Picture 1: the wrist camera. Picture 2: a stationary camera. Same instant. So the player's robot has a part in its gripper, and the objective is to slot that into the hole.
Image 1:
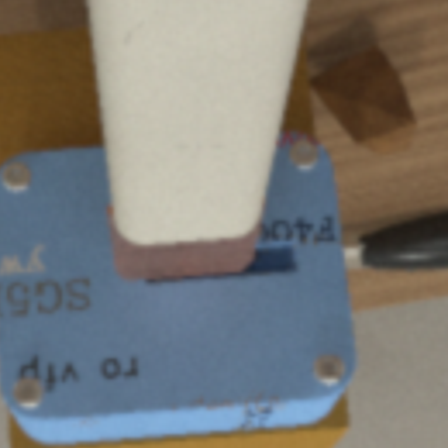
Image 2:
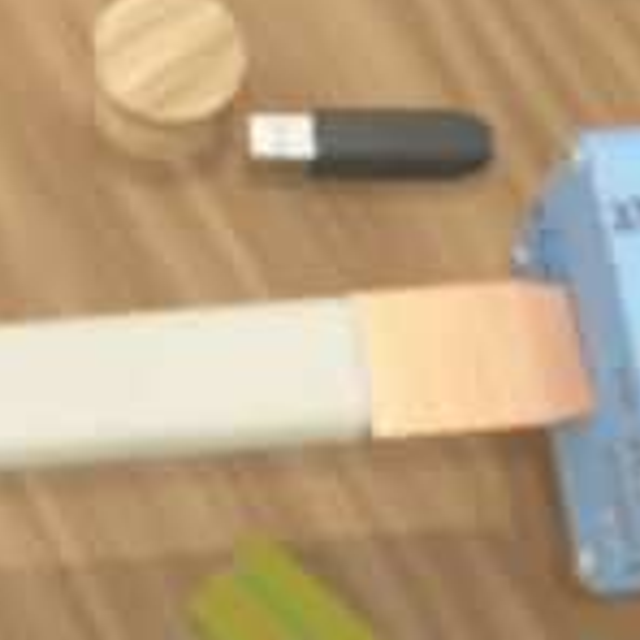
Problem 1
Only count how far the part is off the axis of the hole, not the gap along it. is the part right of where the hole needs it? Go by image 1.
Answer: no
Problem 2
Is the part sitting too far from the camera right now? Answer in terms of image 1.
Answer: No
